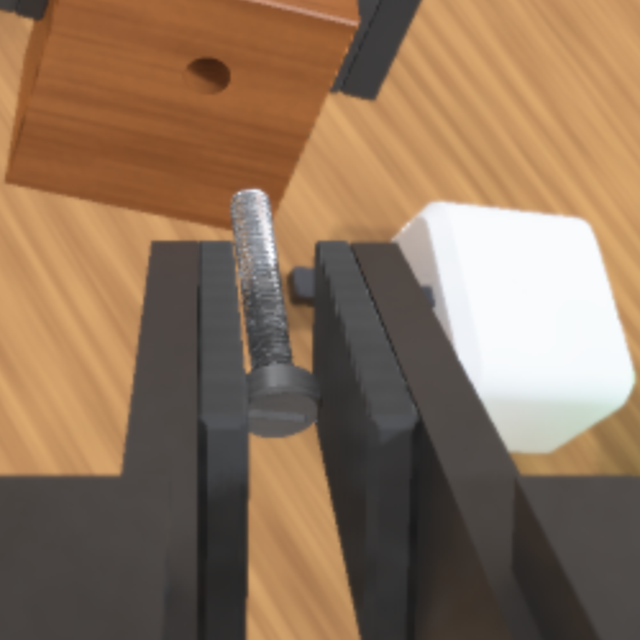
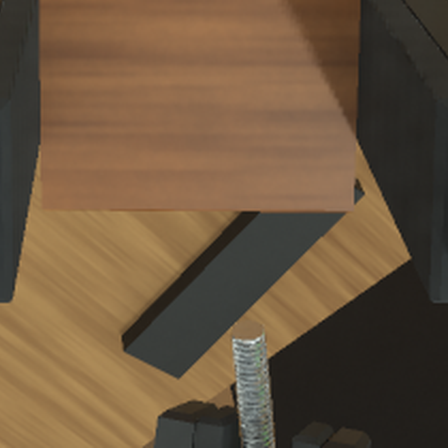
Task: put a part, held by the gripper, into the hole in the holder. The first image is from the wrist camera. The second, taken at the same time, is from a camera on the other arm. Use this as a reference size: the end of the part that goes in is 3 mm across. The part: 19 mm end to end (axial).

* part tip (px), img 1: (249, 201)
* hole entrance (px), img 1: (207, 76)
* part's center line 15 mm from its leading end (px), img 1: (272, 367)
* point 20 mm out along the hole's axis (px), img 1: (207, 249)
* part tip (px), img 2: (247, 330)
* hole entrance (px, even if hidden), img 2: (213, 162)
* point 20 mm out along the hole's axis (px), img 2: (210, 381)
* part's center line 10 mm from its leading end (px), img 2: (257, 432)
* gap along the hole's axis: 15 mm
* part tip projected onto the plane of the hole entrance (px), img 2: (250, 166)
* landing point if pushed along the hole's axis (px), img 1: (245, 78)

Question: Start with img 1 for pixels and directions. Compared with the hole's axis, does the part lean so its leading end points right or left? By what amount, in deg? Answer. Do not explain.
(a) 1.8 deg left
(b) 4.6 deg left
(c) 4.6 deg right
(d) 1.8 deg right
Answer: b

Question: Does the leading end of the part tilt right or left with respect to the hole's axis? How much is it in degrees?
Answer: left, 4.6 deg

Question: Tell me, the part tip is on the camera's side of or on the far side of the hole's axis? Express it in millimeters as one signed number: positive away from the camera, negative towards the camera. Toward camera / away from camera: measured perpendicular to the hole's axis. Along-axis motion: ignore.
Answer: 0

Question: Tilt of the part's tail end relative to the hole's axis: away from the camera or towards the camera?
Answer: away

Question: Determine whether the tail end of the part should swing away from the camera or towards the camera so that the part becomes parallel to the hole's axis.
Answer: towards
